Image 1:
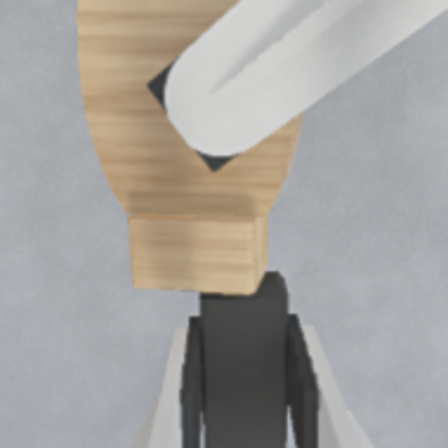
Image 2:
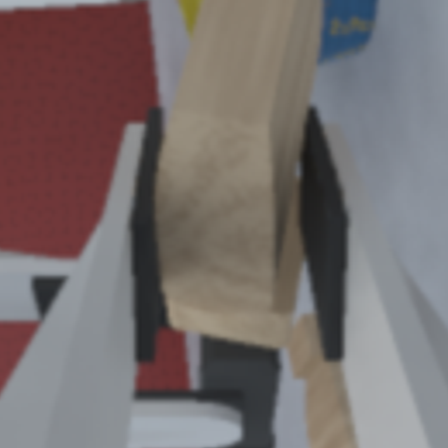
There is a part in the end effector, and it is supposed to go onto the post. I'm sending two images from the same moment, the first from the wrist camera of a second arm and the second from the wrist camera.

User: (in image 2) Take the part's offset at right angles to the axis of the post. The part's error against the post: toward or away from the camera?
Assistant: Away
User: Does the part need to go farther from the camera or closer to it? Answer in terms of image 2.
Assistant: Closer to the camera, by 8.5 mm.
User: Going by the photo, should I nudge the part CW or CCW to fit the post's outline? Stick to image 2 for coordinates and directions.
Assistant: Nudge it 12° CCW.
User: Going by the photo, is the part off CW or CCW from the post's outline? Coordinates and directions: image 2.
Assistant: It's off 12° CW.
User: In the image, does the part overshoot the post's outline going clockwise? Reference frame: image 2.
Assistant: Yes.
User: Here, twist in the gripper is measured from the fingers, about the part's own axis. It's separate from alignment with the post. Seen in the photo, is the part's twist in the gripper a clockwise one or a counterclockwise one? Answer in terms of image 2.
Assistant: It's a clockwise twist.
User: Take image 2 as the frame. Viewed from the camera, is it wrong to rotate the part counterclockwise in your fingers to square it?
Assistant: No
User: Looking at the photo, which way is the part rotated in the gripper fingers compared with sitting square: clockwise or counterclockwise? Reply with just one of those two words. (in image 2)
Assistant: clockwise
